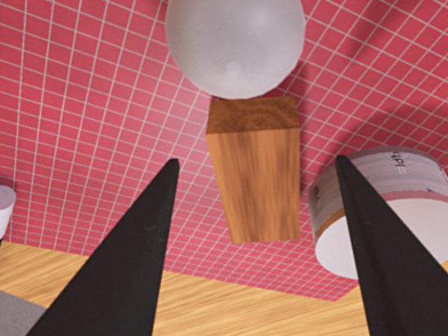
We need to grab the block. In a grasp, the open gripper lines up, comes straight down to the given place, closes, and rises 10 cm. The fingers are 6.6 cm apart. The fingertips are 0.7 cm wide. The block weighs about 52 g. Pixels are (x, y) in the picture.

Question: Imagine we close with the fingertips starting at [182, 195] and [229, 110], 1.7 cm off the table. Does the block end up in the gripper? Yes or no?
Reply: No
